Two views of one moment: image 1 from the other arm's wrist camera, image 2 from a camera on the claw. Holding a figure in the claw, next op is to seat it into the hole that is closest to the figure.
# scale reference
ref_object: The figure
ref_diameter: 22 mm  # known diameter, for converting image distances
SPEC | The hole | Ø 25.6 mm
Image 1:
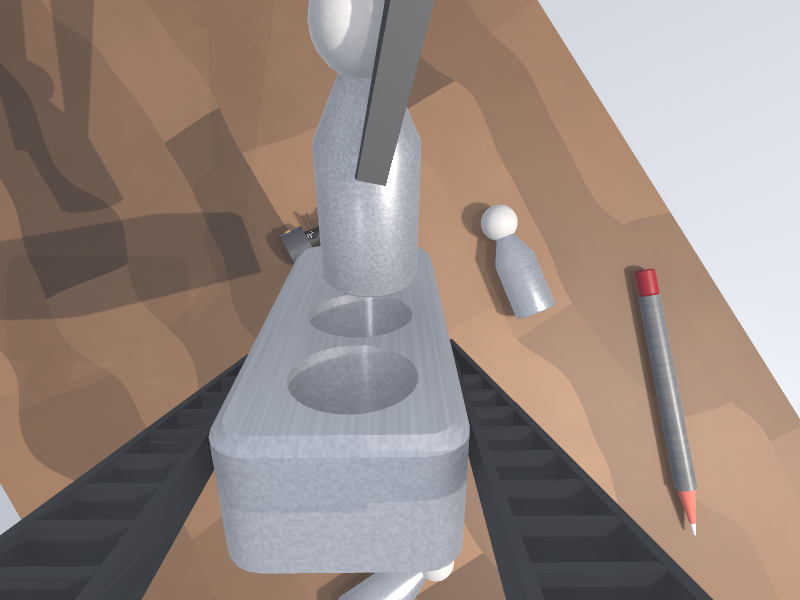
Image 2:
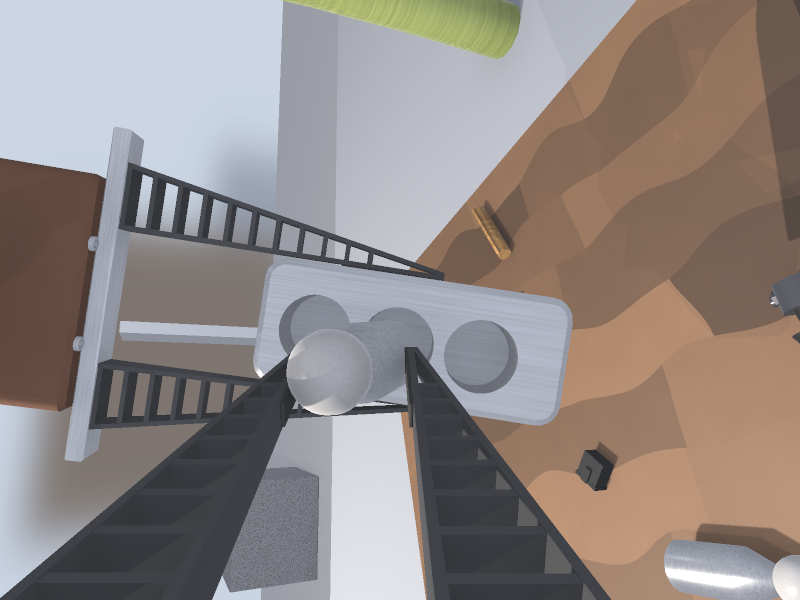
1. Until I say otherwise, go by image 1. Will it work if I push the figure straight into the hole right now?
No. Tilt the figure's tail end 12.6° further from the camera, pivoting on its leading end. Move the figure 2.6 mm to the left and 1.8 mm further from the camera. Then push it straight in.
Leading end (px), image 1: (370, 271)
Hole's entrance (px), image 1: (360, 313)
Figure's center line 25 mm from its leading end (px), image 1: (367, 170)
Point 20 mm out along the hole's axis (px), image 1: (357, 235)
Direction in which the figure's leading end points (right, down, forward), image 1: [0.00, 0.82, 0.58]
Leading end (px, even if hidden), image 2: (389, 354)
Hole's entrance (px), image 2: (397, 343)
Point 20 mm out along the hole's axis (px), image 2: (395, 349)
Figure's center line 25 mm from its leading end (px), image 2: (366, 360)
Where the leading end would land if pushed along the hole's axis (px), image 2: (391, 350)
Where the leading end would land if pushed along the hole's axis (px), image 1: (371, 316)
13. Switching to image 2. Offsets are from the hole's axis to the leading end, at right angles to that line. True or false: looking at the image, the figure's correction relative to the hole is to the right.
True
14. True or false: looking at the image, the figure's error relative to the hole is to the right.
False
